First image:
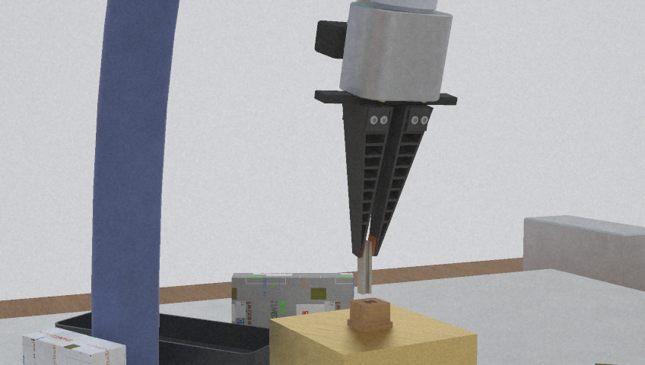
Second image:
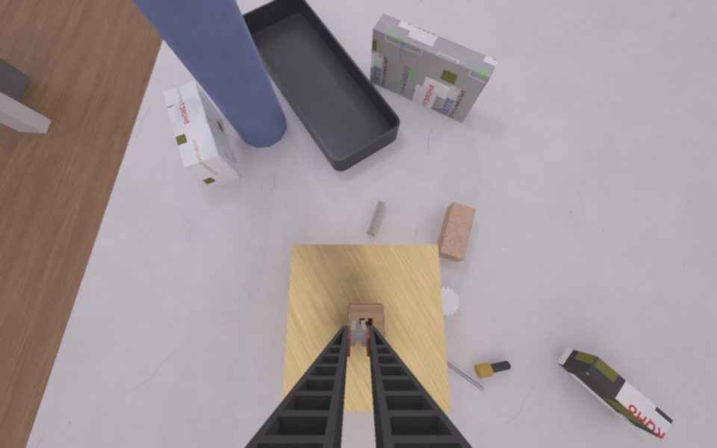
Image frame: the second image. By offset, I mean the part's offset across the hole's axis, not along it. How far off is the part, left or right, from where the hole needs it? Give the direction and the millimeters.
5.1 mm left
